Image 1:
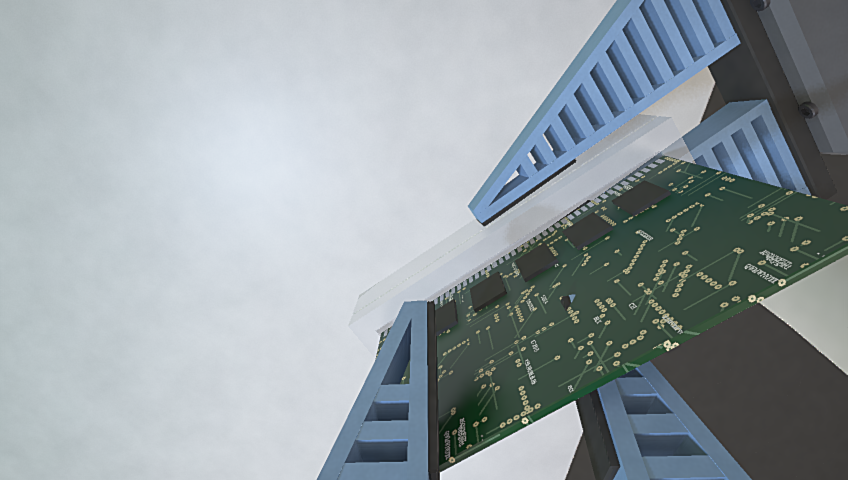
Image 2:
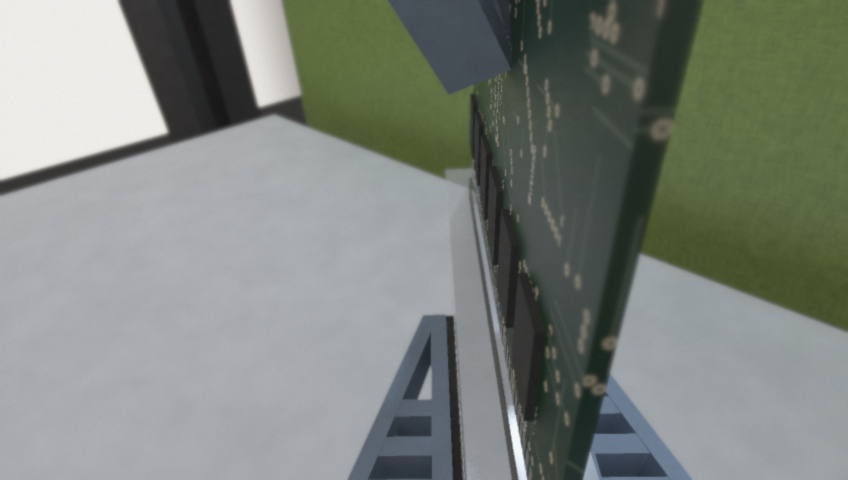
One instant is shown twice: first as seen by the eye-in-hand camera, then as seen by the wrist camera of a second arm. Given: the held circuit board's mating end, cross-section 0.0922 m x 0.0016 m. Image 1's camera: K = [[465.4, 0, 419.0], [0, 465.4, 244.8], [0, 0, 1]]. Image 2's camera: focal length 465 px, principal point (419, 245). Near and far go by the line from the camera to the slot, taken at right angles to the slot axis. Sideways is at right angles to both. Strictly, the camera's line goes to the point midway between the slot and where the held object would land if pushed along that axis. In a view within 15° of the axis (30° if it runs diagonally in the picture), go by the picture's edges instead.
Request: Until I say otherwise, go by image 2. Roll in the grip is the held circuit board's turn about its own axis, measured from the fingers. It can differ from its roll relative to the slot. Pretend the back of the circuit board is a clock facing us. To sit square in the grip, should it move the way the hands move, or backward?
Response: It should move the way the hands move, 32°.

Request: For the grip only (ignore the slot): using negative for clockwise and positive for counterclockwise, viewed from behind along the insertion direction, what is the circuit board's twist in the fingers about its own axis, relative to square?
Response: 32°

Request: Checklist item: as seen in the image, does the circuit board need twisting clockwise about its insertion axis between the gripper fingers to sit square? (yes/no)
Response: Yes
